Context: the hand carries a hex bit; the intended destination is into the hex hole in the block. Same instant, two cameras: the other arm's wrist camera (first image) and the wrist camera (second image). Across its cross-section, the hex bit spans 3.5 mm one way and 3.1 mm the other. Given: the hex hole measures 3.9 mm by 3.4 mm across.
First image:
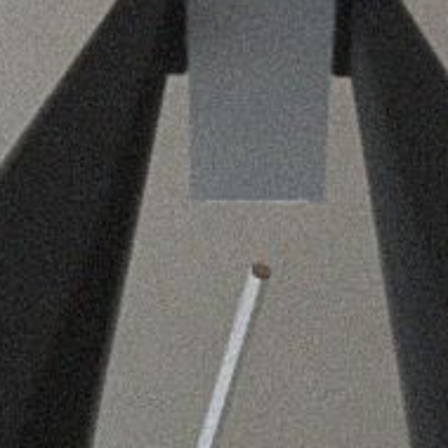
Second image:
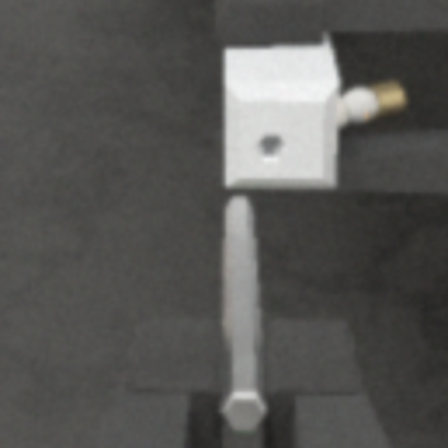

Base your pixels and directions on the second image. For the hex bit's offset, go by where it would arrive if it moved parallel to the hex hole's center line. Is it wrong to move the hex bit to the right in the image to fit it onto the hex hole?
No
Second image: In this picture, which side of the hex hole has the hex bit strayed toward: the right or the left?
It has strayed toward the left.
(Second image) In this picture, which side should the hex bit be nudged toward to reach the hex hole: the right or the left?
It should be nudged toward the right.
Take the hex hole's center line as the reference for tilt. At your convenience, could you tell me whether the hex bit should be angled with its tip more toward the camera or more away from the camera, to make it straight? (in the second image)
Toward
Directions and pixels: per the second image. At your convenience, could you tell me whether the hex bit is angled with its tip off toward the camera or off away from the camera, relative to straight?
Away
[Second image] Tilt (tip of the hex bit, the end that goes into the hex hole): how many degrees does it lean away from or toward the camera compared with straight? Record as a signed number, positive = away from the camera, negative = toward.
12°
